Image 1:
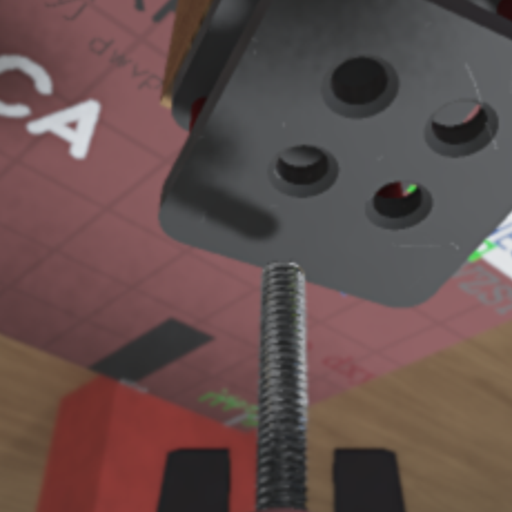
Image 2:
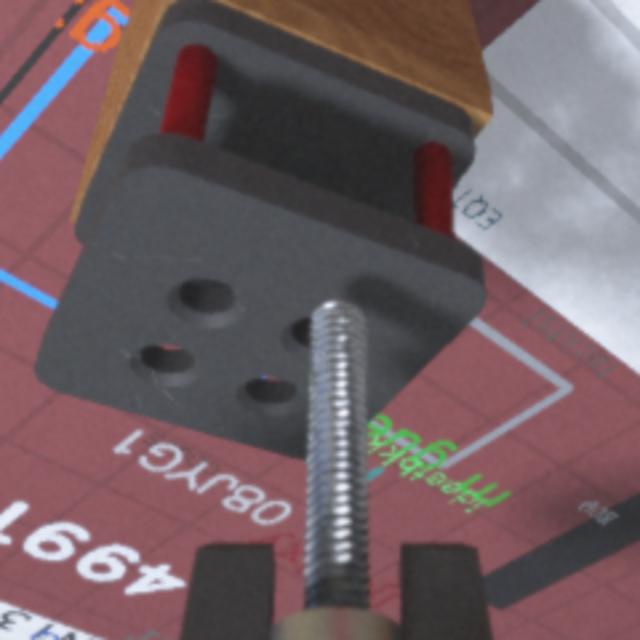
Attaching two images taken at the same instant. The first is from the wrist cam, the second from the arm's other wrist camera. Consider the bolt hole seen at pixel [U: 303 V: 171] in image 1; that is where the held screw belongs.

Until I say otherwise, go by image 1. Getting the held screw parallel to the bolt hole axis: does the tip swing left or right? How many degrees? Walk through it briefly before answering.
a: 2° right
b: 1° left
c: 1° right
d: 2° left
Tip at (283,273)
30 mm back along its center line: (281,486)
If it were straight, that would be at (290,481)
The difference has a component of 9.8 px left
At about 9.21 px/mm, that's 9.8 / 9.21 = 1.1 mm
Its rear end leans asin(1.1 / 30) = 2° that way, so its tip points right
Answer: d
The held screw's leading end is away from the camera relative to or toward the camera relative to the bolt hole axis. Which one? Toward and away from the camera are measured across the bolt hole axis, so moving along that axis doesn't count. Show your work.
Image 1: tip at (283,273), bolt hole at (303,171)
Image 2: tip at (338,317), bolt hole at (318,340)
Let g be the gap along the axis, d the offset away from image 1's camera, and s the offset to the right in image 1
s ≈ -3.4 mm
In image 1 it looks 13.4 mm out along the axis: 0.66 g + 0.75 d + 0.02 s = 13.4
In image 2 it looks -2.6 mm out along the axis: 0.8 g - 0.59 d + 0.06 s = -2.6
Solving: g = 6.2 mm, d = 12.5 mm
Answer: away
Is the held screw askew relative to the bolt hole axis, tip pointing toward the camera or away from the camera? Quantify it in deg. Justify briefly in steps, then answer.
If it were straight, the held screw would be seen about 48° from end-on
It's seen about 51° from end-on
Its rear end leans 51 - 48 = 3° away from the camera, so its tip points toward the camera
Answer: toward, 3°
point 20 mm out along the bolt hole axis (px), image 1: (311,290)
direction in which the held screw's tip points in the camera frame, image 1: [0.00, -0.73, 0.68]
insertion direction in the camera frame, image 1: [-0.03, -0.71, 0.71]
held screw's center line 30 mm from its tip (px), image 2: (337,580)
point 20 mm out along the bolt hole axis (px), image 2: (308,488)
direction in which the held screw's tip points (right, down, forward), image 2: [0.00, -0.73, 0.68]
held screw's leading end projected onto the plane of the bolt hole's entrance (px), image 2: (341,274)
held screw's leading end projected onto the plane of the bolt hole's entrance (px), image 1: (281,239)
